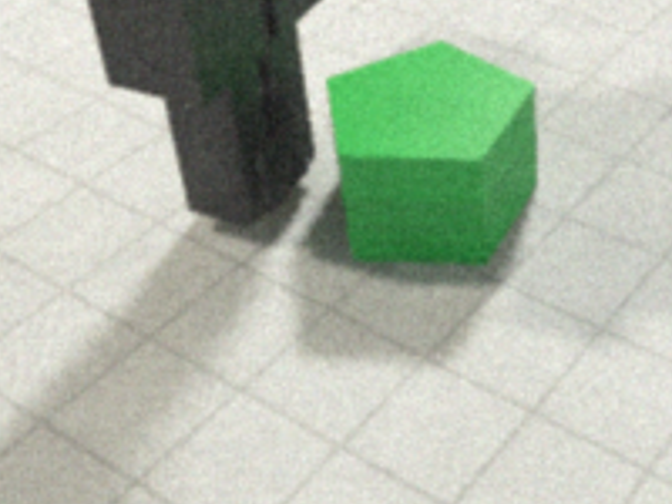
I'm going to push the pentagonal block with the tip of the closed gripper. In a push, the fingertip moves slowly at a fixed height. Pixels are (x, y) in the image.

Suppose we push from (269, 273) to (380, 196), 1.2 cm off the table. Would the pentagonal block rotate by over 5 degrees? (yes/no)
no
